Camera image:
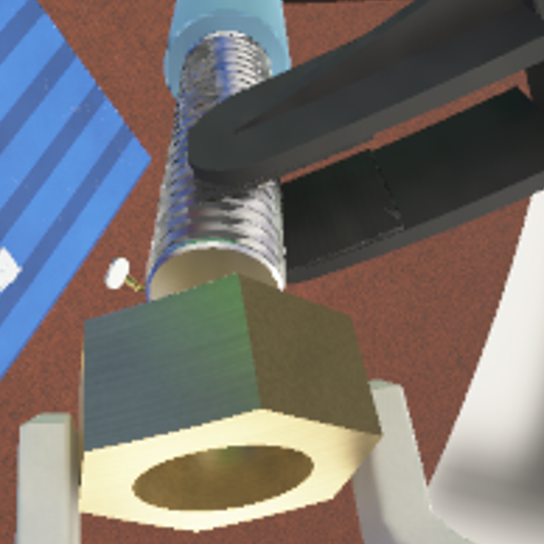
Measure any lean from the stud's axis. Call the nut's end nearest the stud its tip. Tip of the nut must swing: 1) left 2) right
2
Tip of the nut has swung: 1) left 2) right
1
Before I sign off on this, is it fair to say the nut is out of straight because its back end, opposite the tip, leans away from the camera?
Yes
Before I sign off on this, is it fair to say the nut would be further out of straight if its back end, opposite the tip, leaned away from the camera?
Yes
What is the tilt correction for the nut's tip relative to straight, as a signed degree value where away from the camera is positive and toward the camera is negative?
+10°
